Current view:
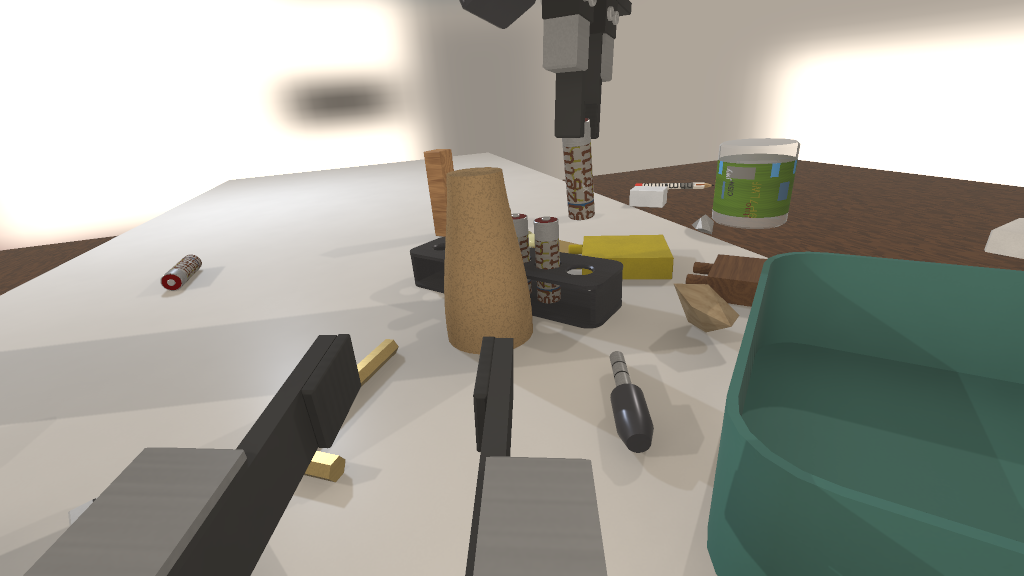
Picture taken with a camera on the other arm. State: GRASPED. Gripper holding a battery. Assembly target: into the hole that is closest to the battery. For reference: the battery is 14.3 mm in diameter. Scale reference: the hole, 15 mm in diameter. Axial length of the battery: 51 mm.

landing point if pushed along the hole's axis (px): (582, 267)

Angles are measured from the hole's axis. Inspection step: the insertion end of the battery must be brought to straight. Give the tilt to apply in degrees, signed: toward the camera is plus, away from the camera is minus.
7.2°

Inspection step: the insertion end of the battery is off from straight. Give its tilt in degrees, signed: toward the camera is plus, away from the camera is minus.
-7.2°
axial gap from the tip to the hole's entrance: 30.3 mm
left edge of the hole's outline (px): (566, 269)
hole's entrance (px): (579, 269)
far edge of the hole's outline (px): (579, 265)
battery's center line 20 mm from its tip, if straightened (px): (581, 178)
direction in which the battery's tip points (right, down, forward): [0.14, 0.86, 0.49]
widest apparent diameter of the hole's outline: 27 px
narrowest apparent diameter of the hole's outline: 10 px

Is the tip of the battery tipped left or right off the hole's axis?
right

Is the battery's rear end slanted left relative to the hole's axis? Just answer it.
yes
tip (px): (581, 215)
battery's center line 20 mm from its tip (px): (579, 180)
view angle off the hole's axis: 68.8°
